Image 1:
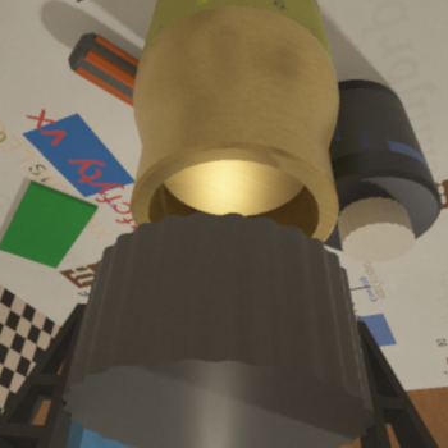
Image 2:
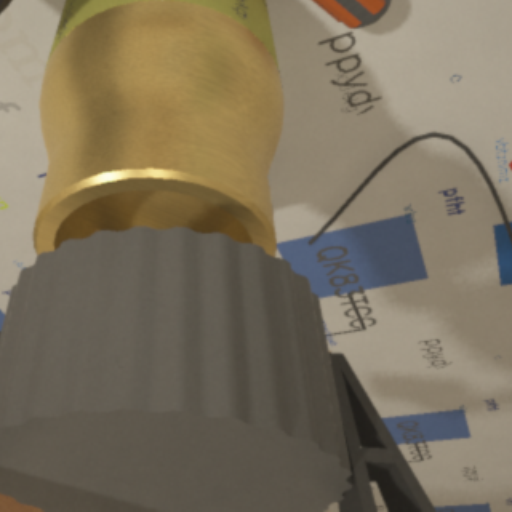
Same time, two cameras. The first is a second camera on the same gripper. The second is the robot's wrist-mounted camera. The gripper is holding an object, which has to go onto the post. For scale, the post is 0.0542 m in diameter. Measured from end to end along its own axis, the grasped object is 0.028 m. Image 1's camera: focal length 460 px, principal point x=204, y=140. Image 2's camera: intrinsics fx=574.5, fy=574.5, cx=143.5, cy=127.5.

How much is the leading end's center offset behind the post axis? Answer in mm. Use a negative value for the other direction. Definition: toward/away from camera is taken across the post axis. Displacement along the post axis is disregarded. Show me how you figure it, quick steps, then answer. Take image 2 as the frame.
Image 2: leading end at x=163, y=319, post at x=153, y=255
Image 1: leading end at x=220, y=289, post at x=232, y=220
Let g be the gap along the axis, d the offset away from image 2's camera, and s the offset to the right in image 2
s ≈ 2.6 mm
In image 2 it looks 12.1 mm out along the axis: 0.83 g + 0.56 d - 0.01 s = 12.1
In image 1 it looks 16.5 mm out along the axis: 0.8 g - 0.6 d - 0.02 s = 16.5
Solving: g = 17.5 mm, d = -4.3 mm
=> -4.3
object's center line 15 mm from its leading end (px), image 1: x=217, y=352
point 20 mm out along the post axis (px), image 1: x=231, y=290
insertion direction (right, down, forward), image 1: [0.06, -0.68, 0.73]
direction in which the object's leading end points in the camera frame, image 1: [0.06, -0.68, 0.73]
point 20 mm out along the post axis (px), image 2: x=148, y=341
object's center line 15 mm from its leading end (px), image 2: x=160, y=398
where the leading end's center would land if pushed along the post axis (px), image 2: x=165, y=245
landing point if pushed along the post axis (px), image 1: x=222, y=229
